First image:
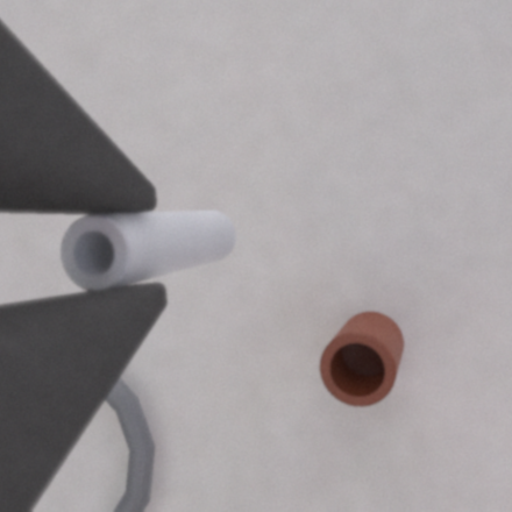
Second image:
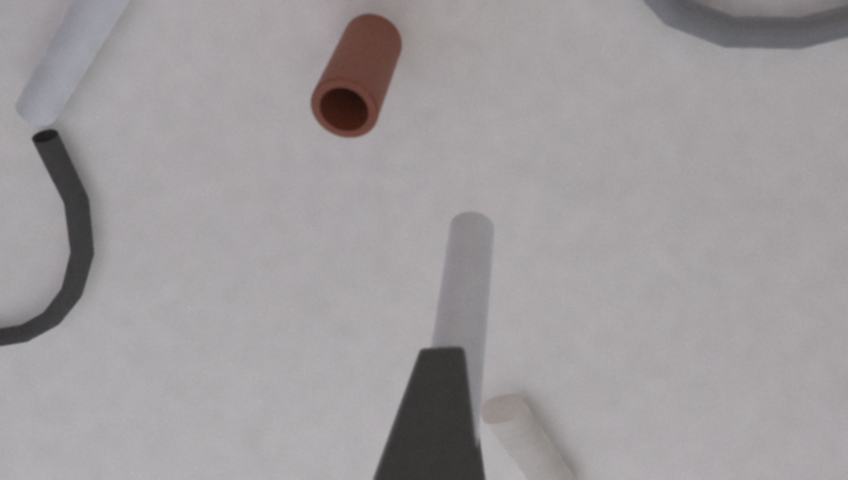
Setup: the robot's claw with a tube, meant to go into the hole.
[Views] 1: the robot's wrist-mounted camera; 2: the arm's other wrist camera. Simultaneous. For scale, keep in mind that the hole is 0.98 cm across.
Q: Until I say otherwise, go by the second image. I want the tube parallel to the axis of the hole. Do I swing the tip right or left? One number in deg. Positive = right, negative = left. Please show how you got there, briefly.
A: Tip at x=472, y=229
30 mm back along its center line: x=459, y=340
If it were straight, that would be at x=458, y=341
The difference has a component of 0.1 px right
At about 5.65 px/mm, that's 0.1 / 5.65 = 0.0 mm
Its rear end leans asin(0.0 / 30) = 0° that way
=> 0

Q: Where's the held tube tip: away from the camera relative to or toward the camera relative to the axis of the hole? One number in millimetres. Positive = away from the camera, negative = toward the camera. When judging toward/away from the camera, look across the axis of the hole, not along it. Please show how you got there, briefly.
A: The second image: tip at x=472, y=229, hole at x=344, y=109
The first image: tip at x=211, y=236, hole at x=357, y=369
Let g be the gap along the axis, d the offset away from the second image's camera, and s the offset to the right in the second image
s ≈ 31.0 mm
In the second image it looks 11.6 mm out along the axis: 0.56 g + 0.81 d - 0.17 s = 11.6
In the first image it looks -8.8 mm out along the axis: 0.23 g - 0.95 d + 0.19 s = -8.8
Solving: g = 5.7 mm, d = 16.9 mm
=> 16.9
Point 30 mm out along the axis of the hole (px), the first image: x=335, y=411
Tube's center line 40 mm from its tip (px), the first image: x=125, y=248
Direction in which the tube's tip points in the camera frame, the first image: [0.33, -0.03, 0.94]
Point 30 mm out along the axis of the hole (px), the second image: x=303, y=206
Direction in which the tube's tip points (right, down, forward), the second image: [0.12, -0.66, 0.74]
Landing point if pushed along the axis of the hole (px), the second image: x=474, y=211
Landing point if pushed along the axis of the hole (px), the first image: x=219, y=235
